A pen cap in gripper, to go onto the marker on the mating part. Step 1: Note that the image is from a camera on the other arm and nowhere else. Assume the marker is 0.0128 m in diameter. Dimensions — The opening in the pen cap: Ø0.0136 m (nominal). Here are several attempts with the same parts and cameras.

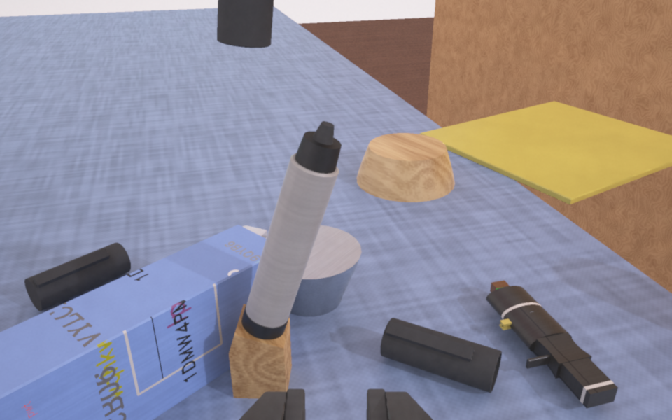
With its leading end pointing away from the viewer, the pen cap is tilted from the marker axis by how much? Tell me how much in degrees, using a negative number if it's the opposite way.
-3
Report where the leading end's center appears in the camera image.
(244, 42)

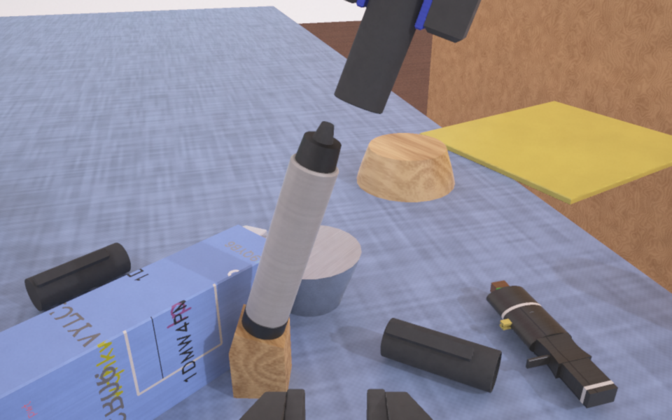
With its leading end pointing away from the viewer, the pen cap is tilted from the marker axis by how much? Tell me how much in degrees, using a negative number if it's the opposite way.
-10
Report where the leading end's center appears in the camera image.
(357, 104)

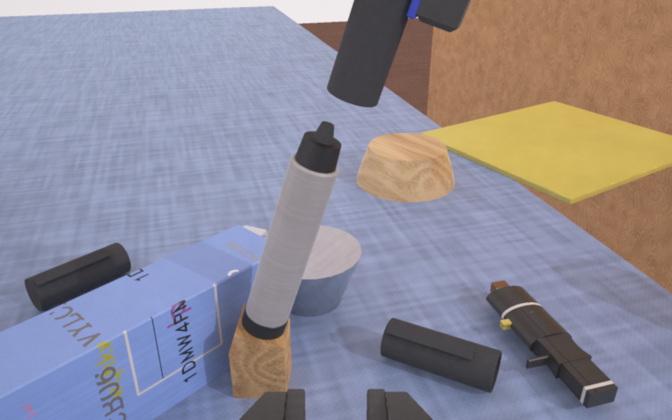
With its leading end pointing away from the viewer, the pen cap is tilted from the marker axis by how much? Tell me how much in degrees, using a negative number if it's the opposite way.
0
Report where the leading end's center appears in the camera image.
(351, 96)

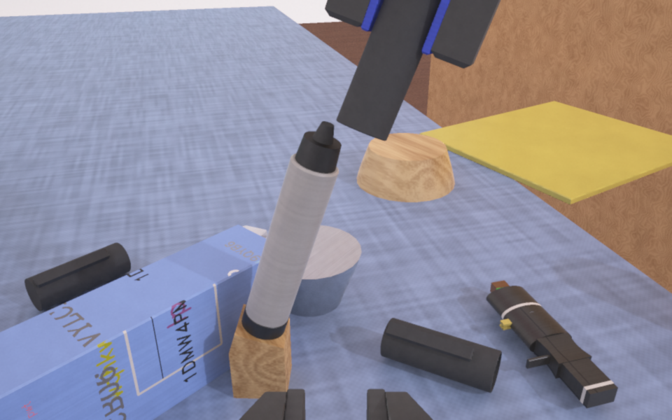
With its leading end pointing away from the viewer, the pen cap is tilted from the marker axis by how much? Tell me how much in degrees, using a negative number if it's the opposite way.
-15
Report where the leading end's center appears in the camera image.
(361, 130)

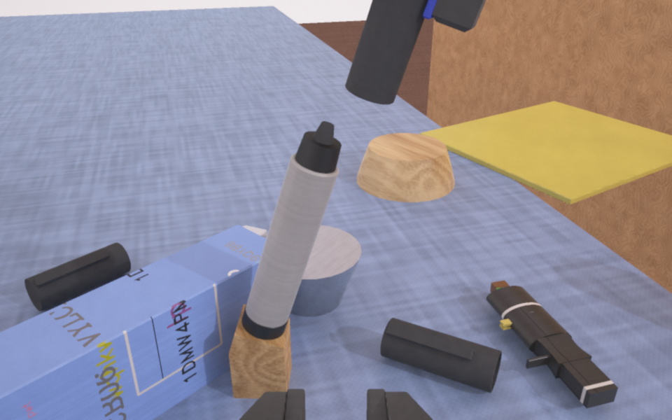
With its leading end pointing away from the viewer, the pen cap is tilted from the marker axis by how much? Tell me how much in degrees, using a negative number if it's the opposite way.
1
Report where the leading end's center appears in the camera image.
(369, 94)

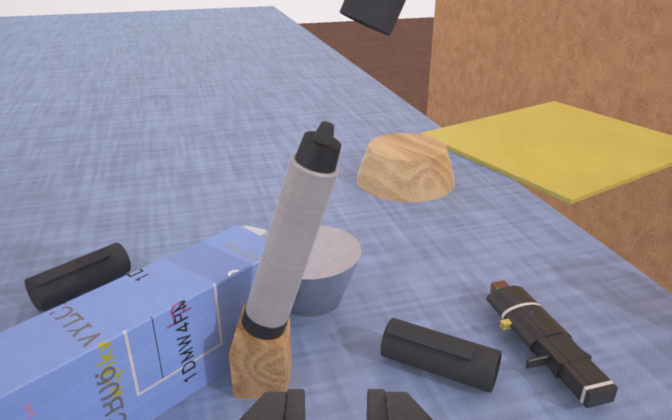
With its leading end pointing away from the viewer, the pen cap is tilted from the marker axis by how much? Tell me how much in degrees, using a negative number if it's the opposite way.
-11
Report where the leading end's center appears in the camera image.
(364, 24)
